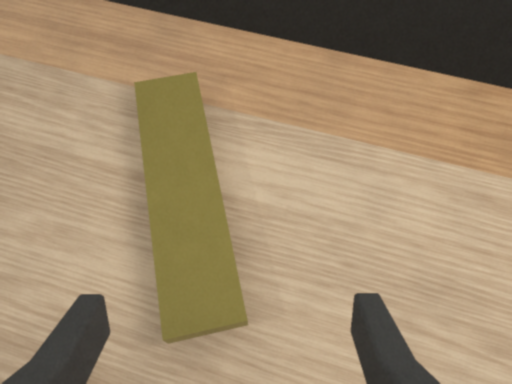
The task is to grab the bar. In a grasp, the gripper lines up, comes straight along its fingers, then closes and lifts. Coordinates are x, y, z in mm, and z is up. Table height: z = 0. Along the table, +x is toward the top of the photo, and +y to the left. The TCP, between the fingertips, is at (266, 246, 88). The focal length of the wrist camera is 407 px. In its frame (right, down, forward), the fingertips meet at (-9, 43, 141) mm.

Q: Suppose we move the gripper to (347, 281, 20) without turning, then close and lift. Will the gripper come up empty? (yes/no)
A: yes

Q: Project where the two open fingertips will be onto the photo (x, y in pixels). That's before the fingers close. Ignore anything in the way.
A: (109, 196) and (254, 195)

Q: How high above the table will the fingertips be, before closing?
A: 20 mm

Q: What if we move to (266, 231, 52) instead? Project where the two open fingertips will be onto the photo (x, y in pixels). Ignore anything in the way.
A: (170, 331) and (370, 330)
